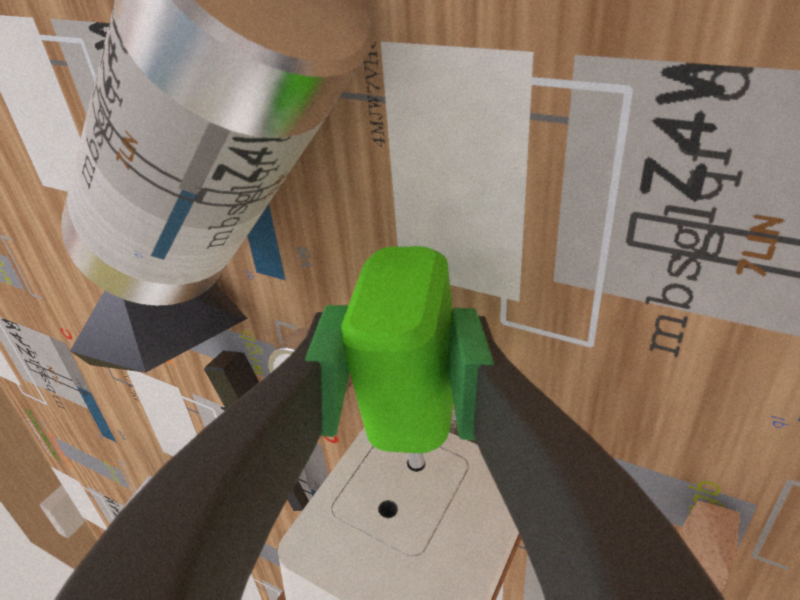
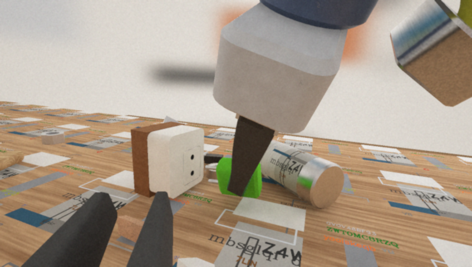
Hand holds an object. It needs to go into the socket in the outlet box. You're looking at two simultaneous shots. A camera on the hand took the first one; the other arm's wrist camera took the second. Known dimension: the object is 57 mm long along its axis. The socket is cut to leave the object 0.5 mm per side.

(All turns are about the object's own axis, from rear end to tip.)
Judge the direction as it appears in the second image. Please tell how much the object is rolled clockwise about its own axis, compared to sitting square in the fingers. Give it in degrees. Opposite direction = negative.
9

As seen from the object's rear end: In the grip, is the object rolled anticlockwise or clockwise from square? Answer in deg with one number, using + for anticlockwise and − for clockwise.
-9

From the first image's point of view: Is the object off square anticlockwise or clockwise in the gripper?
clockwise
